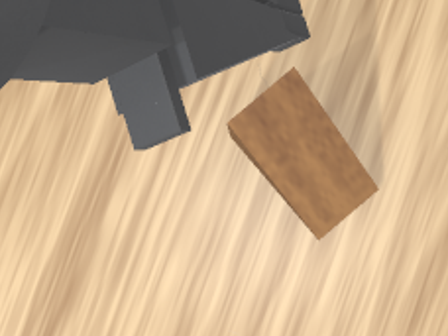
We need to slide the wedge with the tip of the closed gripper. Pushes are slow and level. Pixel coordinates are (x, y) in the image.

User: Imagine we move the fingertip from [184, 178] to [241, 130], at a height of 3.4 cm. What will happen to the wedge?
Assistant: It slides, and turns clockwise by about 15° (seen from above).
